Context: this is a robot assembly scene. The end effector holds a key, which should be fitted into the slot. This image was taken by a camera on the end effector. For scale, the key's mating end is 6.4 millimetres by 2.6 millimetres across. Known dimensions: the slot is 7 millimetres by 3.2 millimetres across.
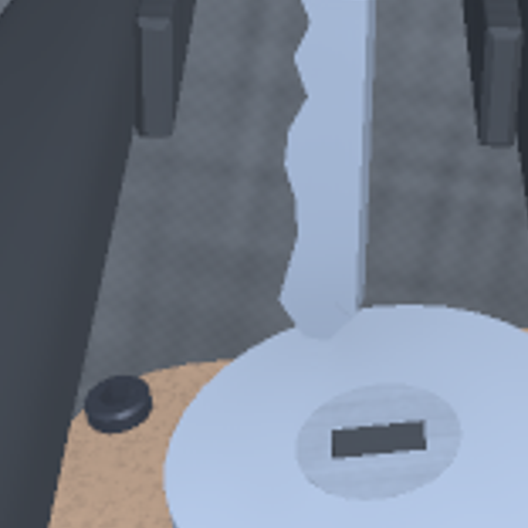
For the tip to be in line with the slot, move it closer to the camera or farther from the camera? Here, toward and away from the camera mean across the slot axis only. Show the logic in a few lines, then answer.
Tip at (320, 329), slot at (378, 439)
Gap along the axis ≈ 1.6 mm
Pushed straight in, it lands at (322, 345)
Its miss has a component of 102.6 px farther from the camera
Scale that way ≈ 8.48 px/mm
Offset = 102.6 / 8.48 = 12.1 mm
Final answer: closer

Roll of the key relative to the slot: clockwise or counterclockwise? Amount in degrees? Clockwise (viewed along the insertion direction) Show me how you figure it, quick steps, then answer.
Across its tip, its midline runs from (308, 326) to (331, 331)
Matched to the slot, that would run from (308, 328) to (332, 329)
So it's rolled about 16° clockwise
Final answer: 16° clockwise

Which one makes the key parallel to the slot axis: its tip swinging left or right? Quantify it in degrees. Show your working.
Tip at (320, 329)
20 mm back along its center line: (326, 112)
If it were straight, that would be at (283, 112)
The difference has a component of 42.3 px right
At about 13.29 px/mm, that's 42.3 / 13.29 = 3.2 mm
Its rear end leans asin(3.2 / 20) = 9° that way, so its tip points left
Final answer: 9° right
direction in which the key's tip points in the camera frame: [-0.03, 0.92, 0.39]
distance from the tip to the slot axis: 12.5 mm
